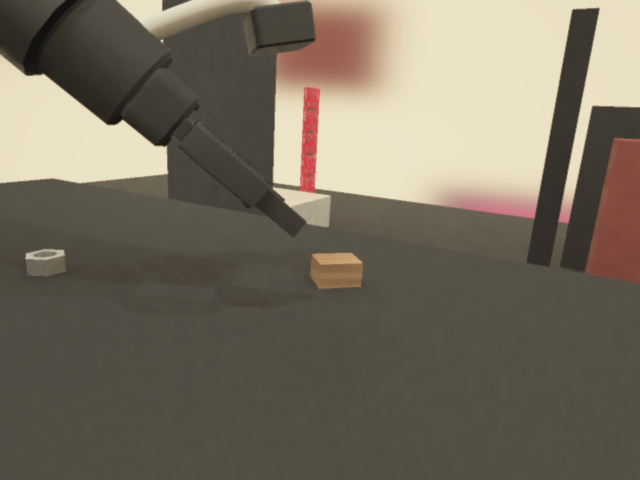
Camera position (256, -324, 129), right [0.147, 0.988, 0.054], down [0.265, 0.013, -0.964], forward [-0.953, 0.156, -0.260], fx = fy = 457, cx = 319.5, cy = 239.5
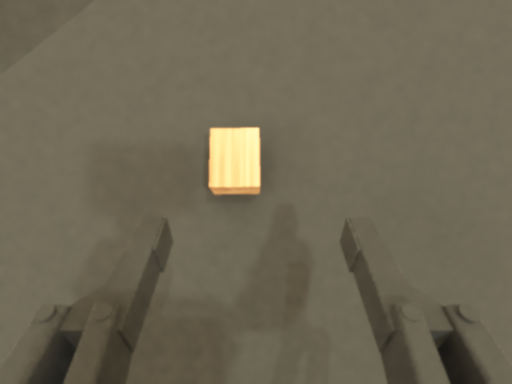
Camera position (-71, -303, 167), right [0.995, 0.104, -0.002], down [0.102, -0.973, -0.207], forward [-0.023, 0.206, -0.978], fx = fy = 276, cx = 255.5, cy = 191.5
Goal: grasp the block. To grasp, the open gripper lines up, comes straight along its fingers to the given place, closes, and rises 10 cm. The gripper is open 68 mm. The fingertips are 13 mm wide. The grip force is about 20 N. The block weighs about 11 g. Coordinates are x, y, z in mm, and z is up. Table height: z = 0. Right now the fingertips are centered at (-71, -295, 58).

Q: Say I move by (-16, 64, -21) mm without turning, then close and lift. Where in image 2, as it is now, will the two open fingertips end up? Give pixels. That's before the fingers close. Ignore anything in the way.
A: (172, 107) and (303, 107)

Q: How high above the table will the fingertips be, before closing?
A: 36 mm

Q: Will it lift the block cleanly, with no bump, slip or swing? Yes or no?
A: No

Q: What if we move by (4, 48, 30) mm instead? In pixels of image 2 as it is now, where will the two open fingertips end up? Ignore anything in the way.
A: (179, 75) and (390, 75)

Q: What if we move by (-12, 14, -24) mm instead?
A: (166, 203) and (305, 203)

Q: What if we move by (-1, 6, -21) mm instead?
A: (183, 220) and (326, 220)

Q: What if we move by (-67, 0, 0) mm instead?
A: (6, 212) and (175, 212)

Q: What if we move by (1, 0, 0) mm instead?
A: (173, 230) and (345, 230)
